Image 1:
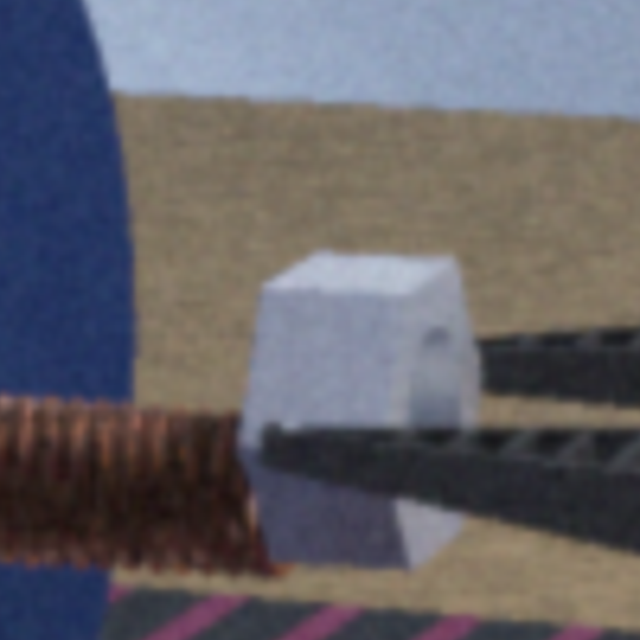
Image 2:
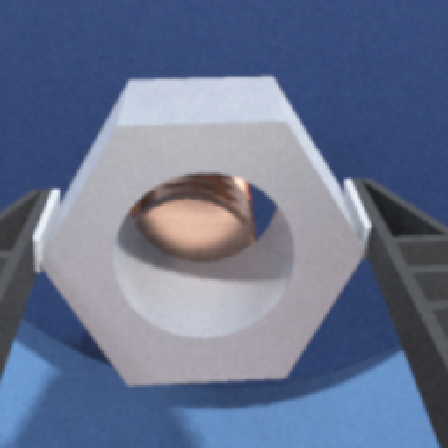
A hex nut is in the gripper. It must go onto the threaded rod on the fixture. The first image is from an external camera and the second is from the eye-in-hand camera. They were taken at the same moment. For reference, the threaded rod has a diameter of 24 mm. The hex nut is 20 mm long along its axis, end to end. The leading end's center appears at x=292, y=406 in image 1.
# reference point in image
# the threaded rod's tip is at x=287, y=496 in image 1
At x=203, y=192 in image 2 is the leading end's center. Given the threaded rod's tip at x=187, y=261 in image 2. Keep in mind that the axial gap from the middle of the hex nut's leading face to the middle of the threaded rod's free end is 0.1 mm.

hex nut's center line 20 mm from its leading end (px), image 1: x=431, y=414
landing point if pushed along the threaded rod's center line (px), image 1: x=291, y=406
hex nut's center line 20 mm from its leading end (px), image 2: x=204, y=255
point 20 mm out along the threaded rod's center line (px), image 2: x=186, y=335
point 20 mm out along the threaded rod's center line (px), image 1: x=426, y=505

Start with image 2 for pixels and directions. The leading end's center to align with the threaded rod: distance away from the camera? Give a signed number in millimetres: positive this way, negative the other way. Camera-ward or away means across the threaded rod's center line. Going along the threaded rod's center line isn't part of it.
12.2

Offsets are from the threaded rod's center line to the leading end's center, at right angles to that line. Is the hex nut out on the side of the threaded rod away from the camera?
No
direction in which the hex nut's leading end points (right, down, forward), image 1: [-0.96, -0.06, 0.26]
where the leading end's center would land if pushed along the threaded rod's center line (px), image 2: x=203, y=191
